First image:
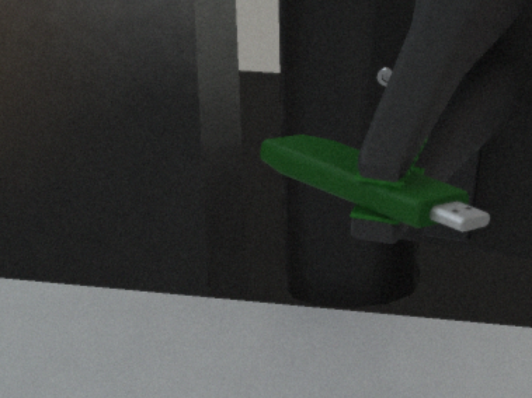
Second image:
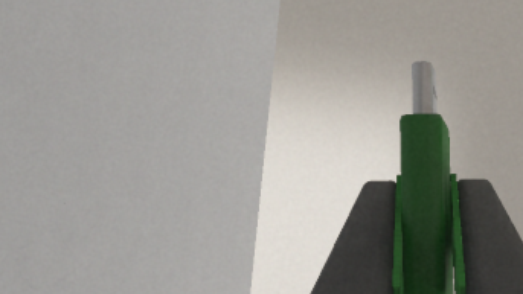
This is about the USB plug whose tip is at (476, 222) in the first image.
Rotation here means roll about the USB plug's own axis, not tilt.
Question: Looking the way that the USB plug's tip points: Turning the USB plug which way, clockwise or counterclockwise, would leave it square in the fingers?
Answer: Clockwise

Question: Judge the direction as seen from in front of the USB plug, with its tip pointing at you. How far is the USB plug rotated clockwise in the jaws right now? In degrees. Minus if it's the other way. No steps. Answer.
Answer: +5
